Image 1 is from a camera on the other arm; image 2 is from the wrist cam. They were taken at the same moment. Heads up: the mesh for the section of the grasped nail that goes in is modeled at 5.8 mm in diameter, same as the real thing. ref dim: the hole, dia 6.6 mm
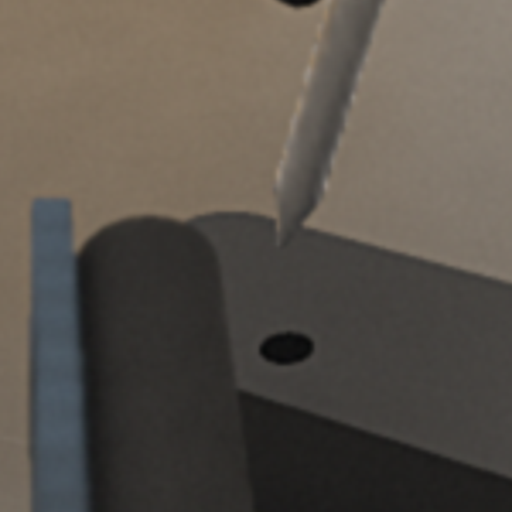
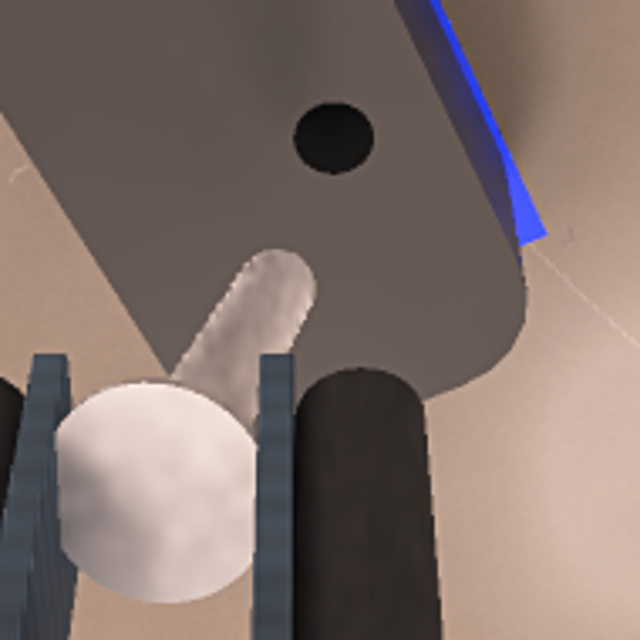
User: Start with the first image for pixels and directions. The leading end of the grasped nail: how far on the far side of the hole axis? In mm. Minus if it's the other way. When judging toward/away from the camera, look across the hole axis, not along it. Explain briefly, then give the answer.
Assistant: The first image: tip at (282, 244), hole at (286, 348)
The second image: tip at (293, 258), hole at (333, 138)
Let g be the gap along the axis, d the offset away from the first image's camera, and s the offset to the right in the first image
s ≈ 0.4 mm
In the first image it looks 12.2 mm out along the axis: 0.8 g + 0.6 d = 12.2
In the second image it looks -3.4 mm across the axis (right is positive): -0.53 d - 0.85 s = -3.4
Solving: g = 10.9 mm, d = 5.8 mm
Answer: 5.8
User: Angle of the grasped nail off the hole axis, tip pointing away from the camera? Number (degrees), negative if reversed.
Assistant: 11
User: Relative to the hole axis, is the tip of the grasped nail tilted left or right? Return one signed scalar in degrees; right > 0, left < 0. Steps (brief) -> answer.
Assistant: Tip at (282, 244)
30 mm back along its center line: (341, 48)
If it were straight, that would be at (264, 19)
The difference has a component of 74.2 px right
At about 9.29 px/mm, that's 74.2 / 9.29 = 8.0 mm
Its back end leans asin(8.0 / 30) = 15° that way, so its tip points left
Answer: -15
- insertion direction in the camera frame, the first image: [0.14, 0.79, 0.59]
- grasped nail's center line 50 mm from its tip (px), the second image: (162, 484)
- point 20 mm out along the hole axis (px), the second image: (337, 267)
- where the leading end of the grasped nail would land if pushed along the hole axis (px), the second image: (294, 189)
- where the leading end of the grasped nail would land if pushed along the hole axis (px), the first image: (288, 319)
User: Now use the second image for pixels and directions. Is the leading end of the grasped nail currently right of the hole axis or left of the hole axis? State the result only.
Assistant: left
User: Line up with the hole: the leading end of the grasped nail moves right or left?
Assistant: right
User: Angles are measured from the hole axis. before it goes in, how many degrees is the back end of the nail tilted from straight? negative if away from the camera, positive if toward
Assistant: +17°
